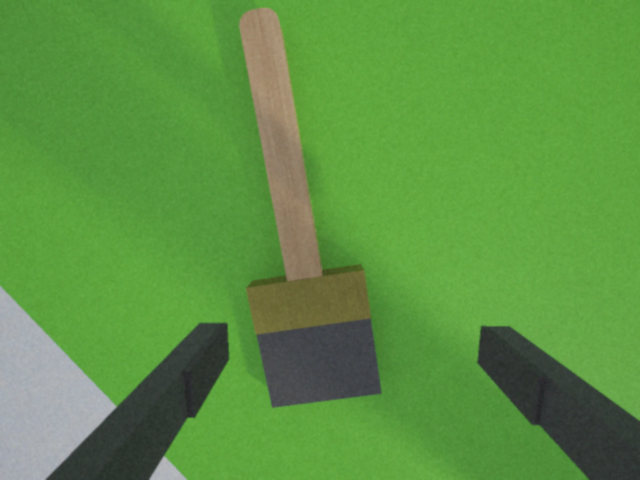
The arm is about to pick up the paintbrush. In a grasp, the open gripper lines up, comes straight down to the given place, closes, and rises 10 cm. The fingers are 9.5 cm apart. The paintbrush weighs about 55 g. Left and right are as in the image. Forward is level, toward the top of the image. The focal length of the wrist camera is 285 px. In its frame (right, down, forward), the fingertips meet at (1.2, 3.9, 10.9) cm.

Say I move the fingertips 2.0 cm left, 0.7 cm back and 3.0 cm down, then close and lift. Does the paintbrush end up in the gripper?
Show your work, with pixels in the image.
Open fingertips: (211, 322) and (403, 324)
Their height above the table: 2.1 cm
Way in: clear.
Between the pads: nothing. They close 0.8 cm short of it.
Answer: No

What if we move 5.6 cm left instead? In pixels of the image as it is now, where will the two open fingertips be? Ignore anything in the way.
(87, 338) and (330, 342)

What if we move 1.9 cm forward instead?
(226, 293) and (482, 295)

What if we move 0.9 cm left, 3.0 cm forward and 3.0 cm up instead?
(153, 292) and (514, 295)

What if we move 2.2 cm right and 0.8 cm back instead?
(286, 360) and (534, 364)

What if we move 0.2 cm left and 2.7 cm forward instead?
(220, 273) and (479, 275)

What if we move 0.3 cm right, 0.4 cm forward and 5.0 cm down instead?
(265, 287) and (437, 289)

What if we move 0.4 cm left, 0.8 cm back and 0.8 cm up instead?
(212, 372) and (477, 376)

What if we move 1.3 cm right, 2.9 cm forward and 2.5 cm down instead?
(272, 254) and (484, 255)
